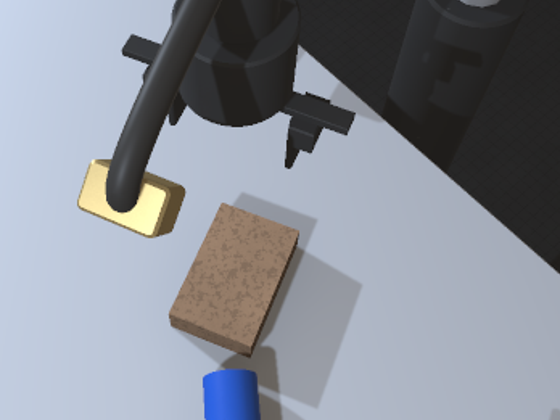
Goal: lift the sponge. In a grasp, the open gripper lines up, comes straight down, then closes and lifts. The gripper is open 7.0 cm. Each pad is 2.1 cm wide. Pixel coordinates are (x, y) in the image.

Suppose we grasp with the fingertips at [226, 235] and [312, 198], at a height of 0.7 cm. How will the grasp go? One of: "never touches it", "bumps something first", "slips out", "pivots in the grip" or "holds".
bumps something first
